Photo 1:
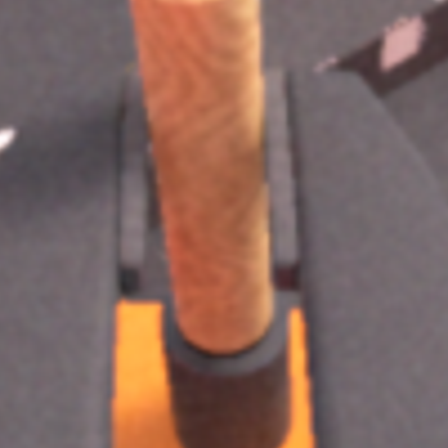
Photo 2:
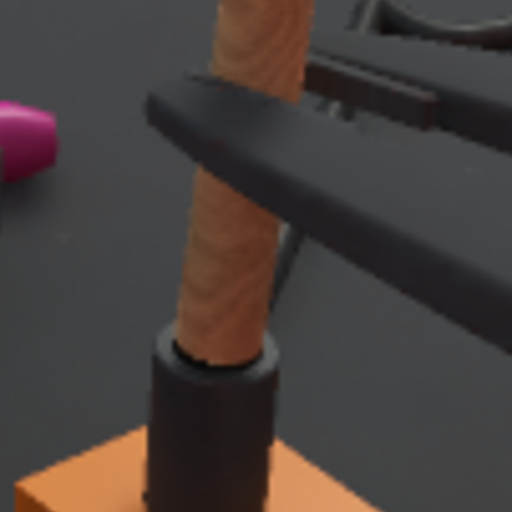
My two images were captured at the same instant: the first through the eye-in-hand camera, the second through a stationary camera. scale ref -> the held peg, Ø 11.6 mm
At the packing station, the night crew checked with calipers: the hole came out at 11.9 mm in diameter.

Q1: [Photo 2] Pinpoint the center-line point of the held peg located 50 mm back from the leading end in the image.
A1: (265, 15)
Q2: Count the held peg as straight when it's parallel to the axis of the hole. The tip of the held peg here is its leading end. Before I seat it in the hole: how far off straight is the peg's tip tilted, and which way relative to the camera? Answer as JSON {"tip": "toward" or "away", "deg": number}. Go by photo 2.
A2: {"tip": "away", "deg": 2}
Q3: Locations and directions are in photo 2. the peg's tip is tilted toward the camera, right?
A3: no
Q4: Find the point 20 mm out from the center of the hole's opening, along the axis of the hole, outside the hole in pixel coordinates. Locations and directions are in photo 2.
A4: (228, 216)
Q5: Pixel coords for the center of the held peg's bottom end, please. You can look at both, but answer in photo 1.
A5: (224, 315)
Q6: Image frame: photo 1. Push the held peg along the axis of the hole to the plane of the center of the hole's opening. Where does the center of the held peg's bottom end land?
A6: (224, 317)
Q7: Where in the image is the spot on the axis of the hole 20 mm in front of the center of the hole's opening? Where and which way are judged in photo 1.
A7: (215, 219)
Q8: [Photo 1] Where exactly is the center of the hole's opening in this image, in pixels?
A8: (224, 317)
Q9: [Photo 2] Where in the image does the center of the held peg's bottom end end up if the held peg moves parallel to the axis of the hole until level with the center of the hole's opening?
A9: (217, 347)
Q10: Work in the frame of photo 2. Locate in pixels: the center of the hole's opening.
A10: (217, 347)
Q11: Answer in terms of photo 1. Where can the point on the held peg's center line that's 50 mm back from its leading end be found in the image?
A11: (199, 54)
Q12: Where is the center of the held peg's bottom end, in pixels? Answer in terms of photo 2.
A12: (217, 344)
